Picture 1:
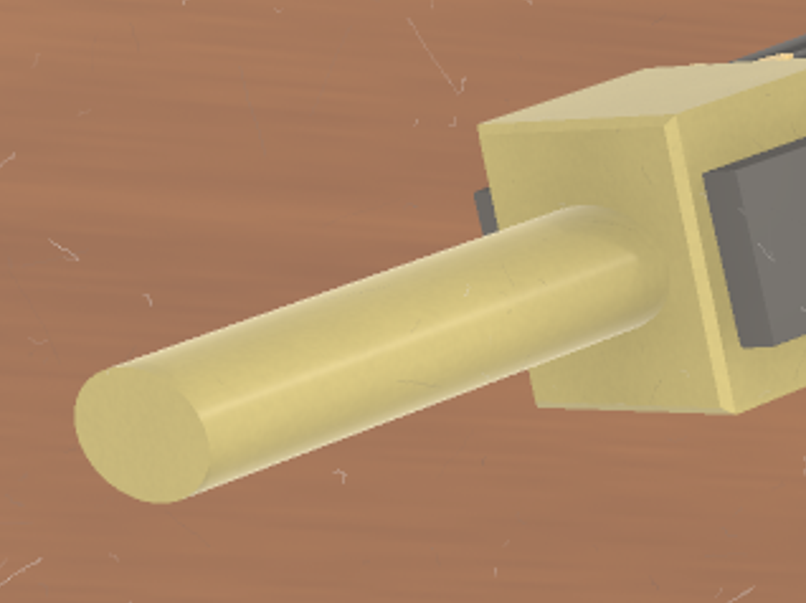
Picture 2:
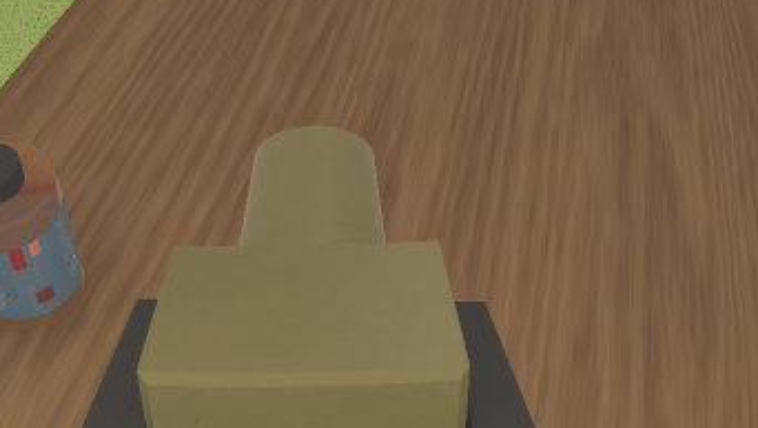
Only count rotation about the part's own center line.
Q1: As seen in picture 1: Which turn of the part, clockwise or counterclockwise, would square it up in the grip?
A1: Counterclockwise

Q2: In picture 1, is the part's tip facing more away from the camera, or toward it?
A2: Toward
